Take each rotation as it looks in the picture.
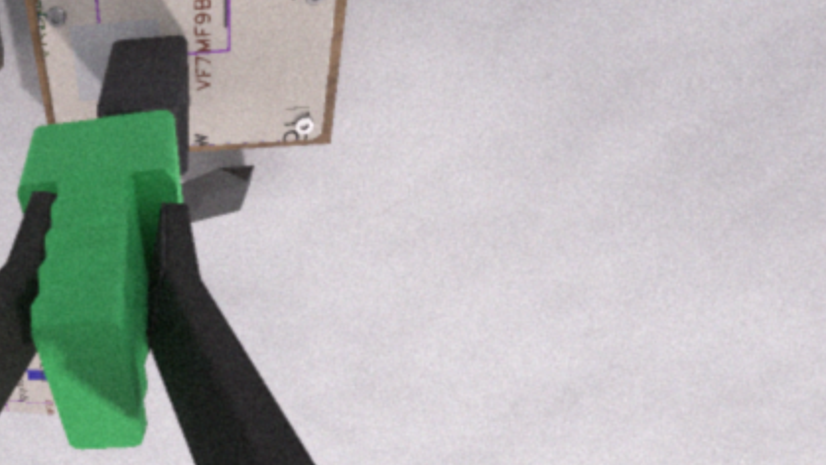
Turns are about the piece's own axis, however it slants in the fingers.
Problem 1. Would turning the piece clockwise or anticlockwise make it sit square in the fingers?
clockwise
